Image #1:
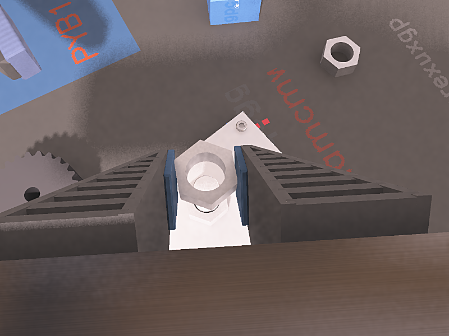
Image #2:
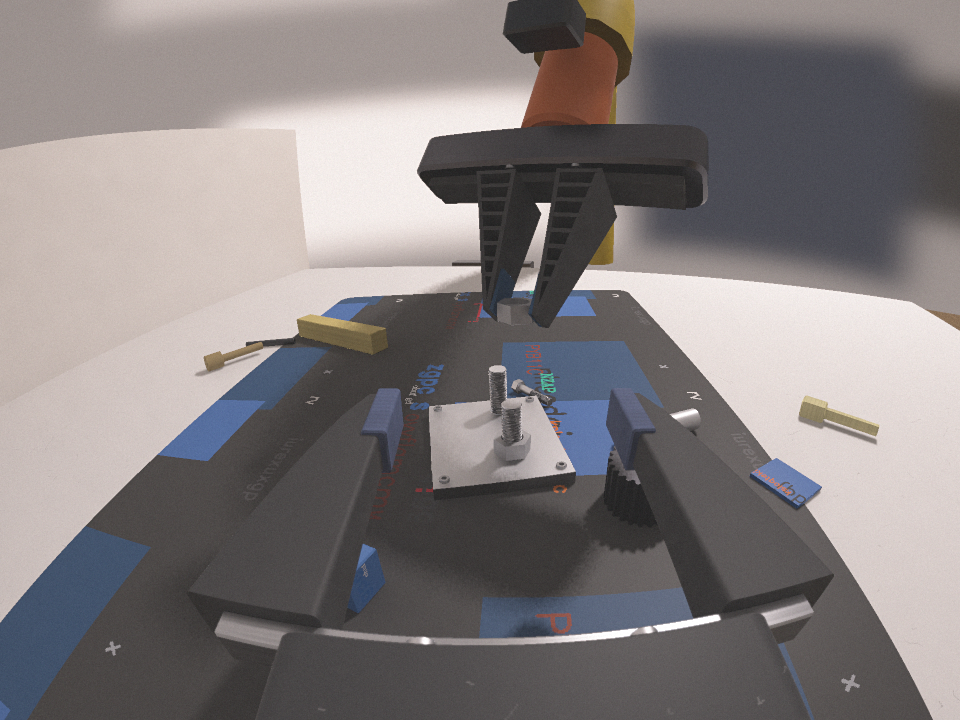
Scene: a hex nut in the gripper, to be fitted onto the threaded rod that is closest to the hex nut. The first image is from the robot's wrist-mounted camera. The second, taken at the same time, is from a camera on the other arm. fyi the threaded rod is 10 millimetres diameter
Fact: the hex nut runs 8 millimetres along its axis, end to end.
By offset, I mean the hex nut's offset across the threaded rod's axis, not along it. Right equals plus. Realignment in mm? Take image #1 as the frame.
-0.6 mm

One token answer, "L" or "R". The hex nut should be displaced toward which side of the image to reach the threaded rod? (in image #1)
L

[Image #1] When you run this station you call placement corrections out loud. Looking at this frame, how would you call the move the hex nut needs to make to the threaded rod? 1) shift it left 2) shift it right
1

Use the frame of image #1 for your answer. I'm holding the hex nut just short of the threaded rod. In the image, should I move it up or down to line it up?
up

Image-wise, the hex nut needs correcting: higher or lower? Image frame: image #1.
Higher

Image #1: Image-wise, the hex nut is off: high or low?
Low
